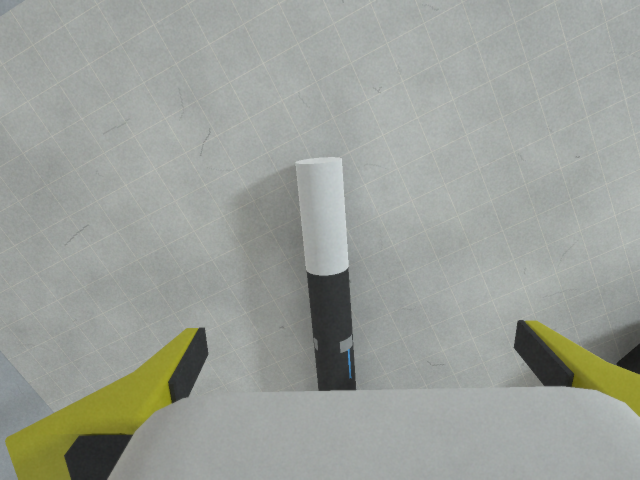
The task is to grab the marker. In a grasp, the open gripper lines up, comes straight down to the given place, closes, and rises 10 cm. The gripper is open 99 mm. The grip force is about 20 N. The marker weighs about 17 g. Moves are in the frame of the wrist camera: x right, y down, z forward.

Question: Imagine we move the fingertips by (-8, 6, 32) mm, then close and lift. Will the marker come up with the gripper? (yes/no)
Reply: yes

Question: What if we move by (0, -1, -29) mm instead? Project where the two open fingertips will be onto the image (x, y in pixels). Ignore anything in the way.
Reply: (174, 366) and (572, 358)
